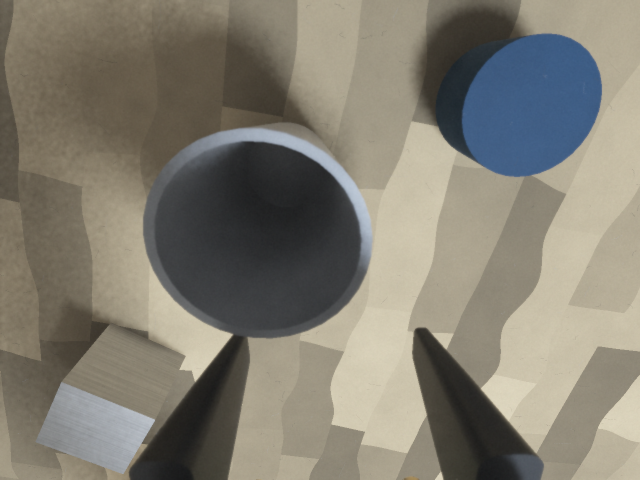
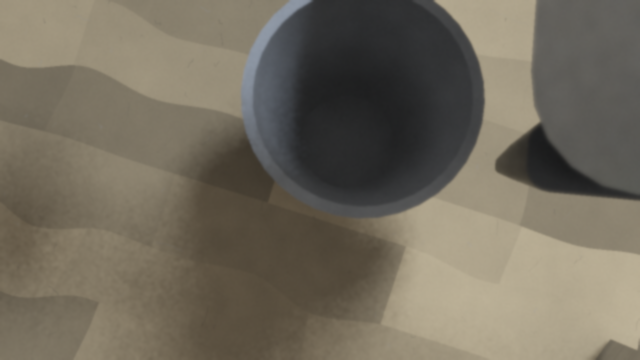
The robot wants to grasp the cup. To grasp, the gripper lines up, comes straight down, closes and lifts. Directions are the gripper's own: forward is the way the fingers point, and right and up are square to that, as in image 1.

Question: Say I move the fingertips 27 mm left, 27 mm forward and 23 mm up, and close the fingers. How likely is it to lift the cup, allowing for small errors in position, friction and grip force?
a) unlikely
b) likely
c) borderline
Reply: c
